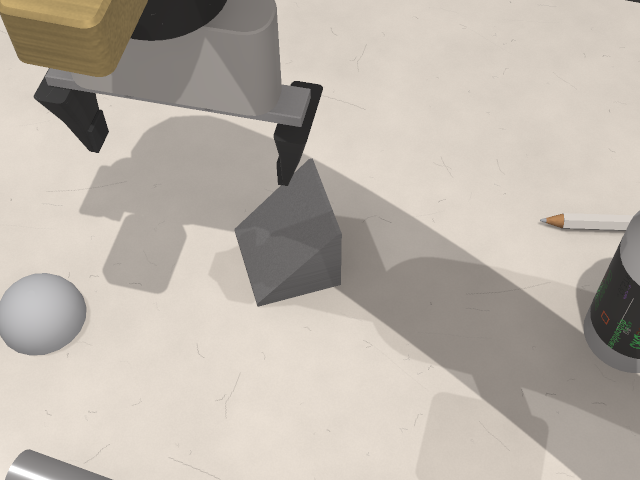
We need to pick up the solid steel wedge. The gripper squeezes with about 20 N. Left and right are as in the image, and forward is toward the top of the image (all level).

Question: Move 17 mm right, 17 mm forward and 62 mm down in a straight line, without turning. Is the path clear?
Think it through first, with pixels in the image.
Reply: Path of the gripper's tip: (191, 158) to (241, 209)
Height above the table: 87 mm to 24 mm
After 46 mm, a finger hits the solid steel wedge at (320, 199).
Answer: No.
